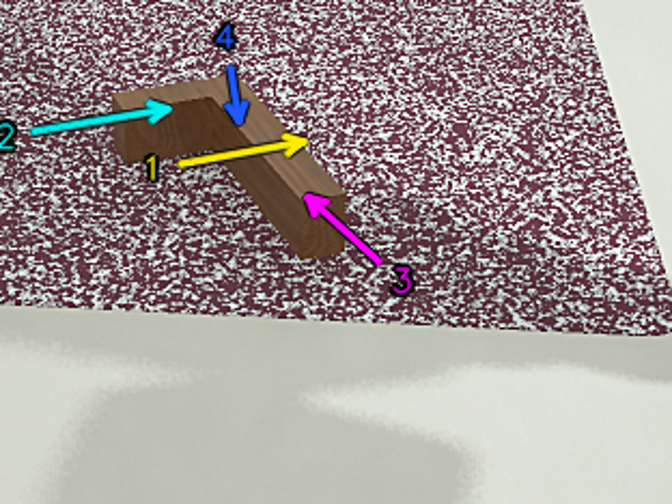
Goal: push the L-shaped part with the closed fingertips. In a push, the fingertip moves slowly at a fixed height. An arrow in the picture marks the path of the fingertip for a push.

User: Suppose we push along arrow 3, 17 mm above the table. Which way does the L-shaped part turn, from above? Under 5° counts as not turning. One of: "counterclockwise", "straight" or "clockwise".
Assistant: straight
